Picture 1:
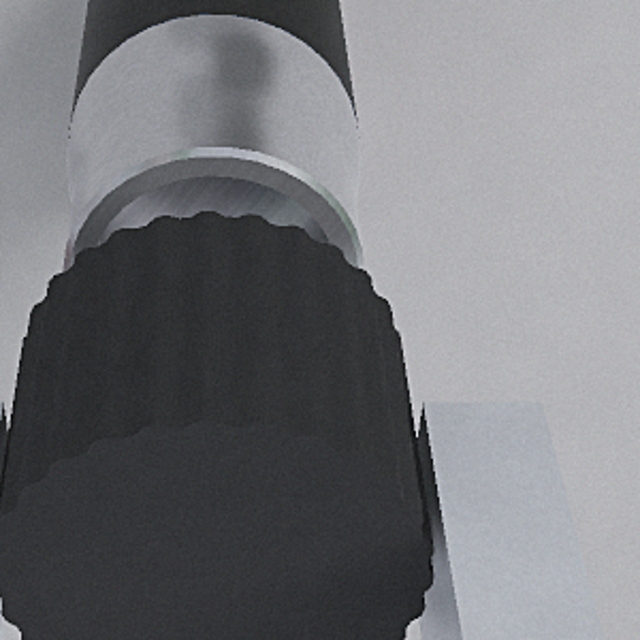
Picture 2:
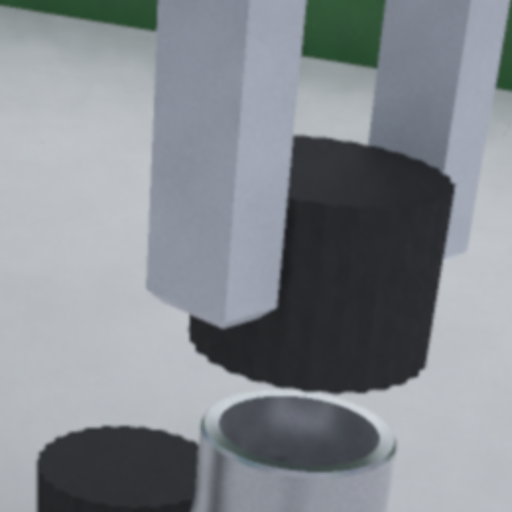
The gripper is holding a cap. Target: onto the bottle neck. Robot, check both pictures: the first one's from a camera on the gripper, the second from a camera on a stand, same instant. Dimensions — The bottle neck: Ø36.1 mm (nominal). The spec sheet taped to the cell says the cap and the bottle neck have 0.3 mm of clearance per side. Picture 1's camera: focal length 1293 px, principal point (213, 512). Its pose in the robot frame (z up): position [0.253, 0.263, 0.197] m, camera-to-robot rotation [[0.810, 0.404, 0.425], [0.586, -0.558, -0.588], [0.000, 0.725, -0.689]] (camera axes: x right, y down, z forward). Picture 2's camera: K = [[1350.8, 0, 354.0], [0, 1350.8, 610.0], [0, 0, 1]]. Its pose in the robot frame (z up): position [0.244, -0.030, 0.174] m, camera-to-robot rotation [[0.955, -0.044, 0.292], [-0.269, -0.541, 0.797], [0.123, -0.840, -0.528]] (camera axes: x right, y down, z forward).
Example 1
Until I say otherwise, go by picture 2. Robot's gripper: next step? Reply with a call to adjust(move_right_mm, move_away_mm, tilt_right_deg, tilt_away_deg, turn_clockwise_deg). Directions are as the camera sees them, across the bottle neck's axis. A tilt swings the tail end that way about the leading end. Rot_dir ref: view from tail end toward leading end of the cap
adjust(0.2, 0.1, 0, 0, 0)

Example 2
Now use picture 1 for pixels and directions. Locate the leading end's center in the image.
(212, 372)

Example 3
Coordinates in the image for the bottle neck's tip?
(213, 284)

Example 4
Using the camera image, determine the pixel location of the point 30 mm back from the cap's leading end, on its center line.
(212, 578)

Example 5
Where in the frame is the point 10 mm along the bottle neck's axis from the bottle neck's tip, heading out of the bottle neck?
(213, 337)

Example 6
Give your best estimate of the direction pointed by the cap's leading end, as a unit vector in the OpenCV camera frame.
[0.00, -0.73, 0.69]

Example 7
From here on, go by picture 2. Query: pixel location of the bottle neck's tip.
(299, 428)

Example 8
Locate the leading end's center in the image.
(308, 344)

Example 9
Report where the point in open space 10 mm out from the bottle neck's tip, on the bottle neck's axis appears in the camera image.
(305, 377)

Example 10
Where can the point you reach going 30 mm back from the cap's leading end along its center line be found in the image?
(328, 172)

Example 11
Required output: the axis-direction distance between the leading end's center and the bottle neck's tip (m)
0.0163 m

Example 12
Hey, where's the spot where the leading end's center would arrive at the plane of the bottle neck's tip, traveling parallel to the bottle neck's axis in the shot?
(298, 429)

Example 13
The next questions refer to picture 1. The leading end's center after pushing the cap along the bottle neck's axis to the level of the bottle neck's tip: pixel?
(212, 284)
